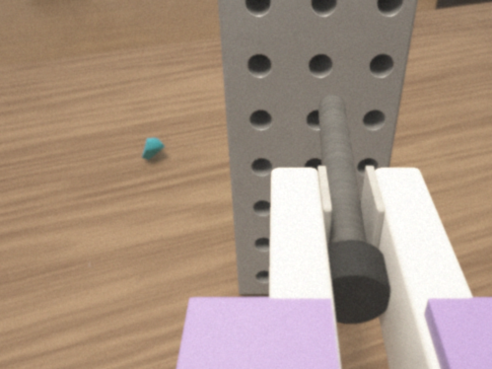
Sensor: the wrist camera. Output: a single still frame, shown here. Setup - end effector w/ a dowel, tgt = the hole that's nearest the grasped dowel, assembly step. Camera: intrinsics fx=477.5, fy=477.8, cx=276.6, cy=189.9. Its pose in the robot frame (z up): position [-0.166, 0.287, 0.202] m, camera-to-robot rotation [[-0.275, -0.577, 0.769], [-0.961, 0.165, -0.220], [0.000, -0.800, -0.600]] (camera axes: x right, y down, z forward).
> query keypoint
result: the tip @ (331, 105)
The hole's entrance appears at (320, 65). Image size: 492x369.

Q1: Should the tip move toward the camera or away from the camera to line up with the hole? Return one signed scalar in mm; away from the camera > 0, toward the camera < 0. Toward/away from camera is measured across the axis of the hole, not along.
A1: +4
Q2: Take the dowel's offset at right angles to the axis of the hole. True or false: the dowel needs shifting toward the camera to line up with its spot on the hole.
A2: False
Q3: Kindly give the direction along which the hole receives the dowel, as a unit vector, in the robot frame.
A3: [0.96, -0.28, 0.00]
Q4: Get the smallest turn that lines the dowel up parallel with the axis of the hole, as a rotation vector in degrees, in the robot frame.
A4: [0, 0, 2]
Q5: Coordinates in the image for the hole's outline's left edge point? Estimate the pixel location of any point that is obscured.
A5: (309, 68)
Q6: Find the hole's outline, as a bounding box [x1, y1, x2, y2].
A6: [308, 54, 332, 76]
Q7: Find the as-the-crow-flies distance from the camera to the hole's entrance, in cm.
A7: 18.7 cm
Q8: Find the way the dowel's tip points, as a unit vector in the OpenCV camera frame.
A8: [0.04, -0.60, 0.80]
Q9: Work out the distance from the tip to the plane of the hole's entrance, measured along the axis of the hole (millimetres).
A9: 40 mm
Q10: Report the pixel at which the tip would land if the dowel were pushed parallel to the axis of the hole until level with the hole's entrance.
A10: (321, 56)
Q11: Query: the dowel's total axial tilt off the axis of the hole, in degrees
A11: 2.4°
